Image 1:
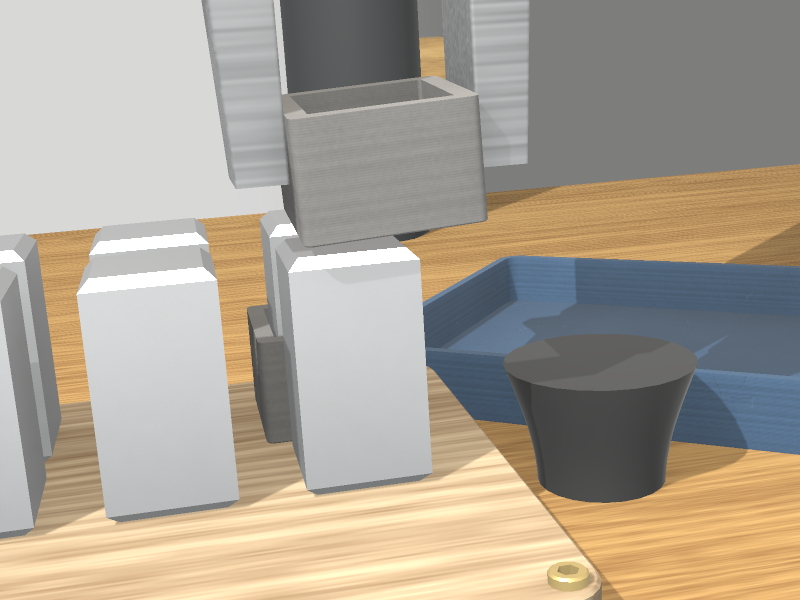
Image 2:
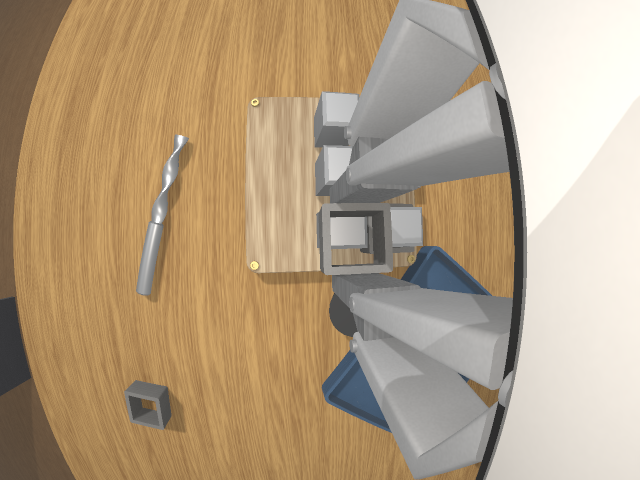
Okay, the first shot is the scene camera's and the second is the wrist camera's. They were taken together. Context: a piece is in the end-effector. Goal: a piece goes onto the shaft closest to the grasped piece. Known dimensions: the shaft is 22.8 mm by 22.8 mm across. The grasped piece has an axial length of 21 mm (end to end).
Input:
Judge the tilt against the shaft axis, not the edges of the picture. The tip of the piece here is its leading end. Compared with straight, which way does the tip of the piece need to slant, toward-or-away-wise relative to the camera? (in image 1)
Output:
Toward the camera
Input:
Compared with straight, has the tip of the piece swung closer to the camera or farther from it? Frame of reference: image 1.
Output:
farther
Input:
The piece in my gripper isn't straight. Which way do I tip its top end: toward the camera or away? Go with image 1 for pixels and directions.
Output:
Away from the camera.
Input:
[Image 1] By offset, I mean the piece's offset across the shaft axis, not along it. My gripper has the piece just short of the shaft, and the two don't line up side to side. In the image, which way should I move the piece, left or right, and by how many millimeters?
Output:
Left, 7.0 mm
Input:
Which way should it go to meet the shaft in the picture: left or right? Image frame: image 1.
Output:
Left
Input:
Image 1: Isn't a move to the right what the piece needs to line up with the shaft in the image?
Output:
No
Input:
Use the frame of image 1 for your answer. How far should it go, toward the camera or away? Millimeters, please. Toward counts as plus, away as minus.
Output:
+0.9 mm
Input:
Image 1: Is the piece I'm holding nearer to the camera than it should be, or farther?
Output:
It's farther than it should be.
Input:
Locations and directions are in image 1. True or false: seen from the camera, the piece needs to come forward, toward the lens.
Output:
True
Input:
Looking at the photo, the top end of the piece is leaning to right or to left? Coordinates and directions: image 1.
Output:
left
